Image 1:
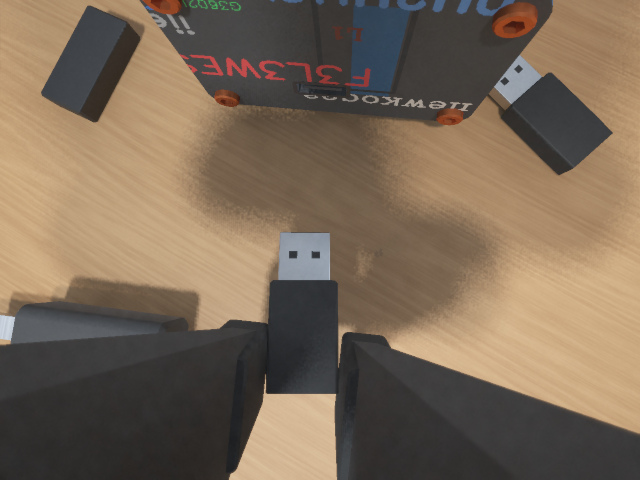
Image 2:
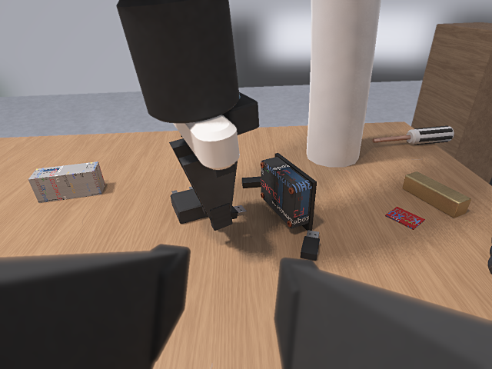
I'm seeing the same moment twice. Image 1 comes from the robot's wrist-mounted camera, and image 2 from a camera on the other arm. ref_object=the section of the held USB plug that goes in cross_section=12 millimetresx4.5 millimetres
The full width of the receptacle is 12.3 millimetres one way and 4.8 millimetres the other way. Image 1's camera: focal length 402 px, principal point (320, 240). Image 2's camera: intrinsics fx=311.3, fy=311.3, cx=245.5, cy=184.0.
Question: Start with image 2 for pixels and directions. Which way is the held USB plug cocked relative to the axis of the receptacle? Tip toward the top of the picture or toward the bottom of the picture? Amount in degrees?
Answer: down, 6°
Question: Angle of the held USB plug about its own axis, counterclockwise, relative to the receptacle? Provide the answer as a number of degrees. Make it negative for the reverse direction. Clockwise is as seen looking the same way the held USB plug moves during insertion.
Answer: -3
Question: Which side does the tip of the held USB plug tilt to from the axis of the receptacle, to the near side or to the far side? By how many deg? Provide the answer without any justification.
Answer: far side, 13°
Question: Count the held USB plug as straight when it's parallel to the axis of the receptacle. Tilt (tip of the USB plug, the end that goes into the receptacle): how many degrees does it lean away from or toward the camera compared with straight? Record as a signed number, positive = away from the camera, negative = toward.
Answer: 13°
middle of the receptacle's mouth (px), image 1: (321, 89)
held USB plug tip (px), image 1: (305, 234)
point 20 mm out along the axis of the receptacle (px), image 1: (312, 167)
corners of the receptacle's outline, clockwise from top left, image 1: (296, 83), (346, 87), (346, 96), (298, 92)
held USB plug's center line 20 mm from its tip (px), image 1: (303, 318)
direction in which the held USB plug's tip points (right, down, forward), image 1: [0.00, -0.95, 0.31]
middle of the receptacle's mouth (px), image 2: (274, 200)
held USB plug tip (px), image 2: (243, 209)
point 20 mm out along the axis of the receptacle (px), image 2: (258, 205)
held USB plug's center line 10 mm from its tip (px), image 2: (235, 211)
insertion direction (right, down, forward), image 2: [0.91, -0.24, 0.34]
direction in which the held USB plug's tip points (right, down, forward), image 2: [0.84, -0.10, 0.54]
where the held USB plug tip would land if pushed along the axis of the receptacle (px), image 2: (274, 200)
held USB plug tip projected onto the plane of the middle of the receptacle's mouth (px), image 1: (321, 89)
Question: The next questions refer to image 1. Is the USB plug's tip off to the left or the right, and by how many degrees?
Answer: The left, 5°
